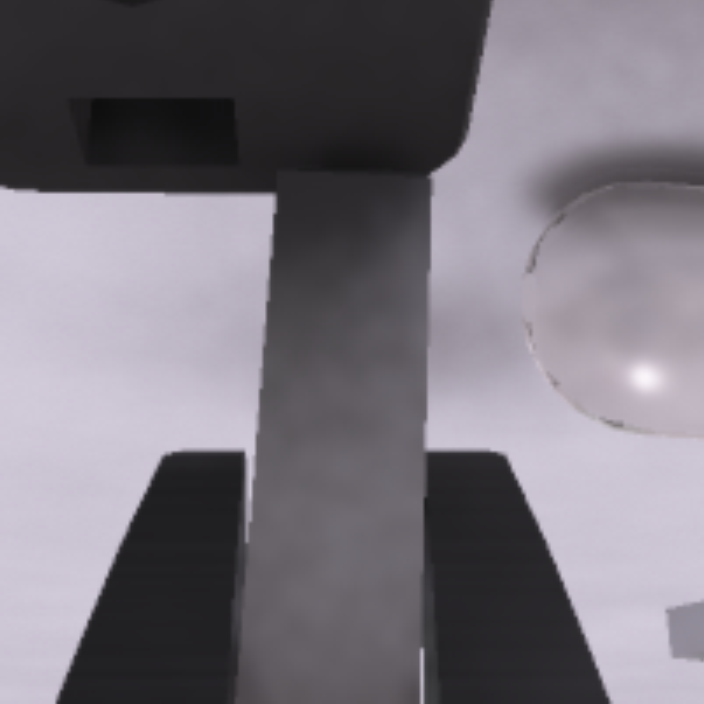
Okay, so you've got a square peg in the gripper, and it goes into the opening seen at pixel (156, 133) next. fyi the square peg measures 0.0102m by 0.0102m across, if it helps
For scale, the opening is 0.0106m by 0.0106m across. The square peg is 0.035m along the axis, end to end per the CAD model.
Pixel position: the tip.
(354, 194)
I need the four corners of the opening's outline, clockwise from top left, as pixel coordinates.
(66, 97), (233, 98), (239, 166), (85, 166)
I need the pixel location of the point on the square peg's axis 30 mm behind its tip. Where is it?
(329, 680)
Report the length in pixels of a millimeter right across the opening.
15.2
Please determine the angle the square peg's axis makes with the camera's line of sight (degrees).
68 degrees
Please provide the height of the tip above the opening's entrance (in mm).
1.7 mm
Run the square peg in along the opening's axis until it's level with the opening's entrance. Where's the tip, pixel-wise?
(354, 172)
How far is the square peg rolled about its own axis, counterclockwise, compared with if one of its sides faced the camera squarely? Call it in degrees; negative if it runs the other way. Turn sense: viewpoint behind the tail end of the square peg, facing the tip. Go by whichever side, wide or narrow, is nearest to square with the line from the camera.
0
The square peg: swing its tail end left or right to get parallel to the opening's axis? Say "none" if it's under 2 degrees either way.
Right
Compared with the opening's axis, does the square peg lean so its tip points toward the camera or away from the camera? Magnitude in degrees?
Toward, 1 degree
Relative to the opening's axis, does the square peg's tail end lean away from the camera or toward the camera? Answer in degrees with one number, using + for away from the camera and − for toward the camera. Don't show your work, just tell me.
1
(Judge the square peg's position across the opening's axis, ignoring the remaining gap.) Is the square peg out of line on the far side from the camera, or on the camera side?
On the far side from the camera, 5.5 mm.
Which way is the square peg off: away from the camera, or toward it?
away
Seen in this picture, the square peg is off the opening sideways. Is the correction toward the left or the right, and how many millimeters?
Toward the left, 13.4 mm
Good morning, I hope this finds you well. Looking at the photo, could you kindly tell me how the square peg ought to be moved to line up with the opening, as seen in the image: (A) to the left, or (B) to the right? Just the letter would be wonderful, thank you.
A
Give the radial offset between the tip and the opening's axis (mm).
14.5 mm
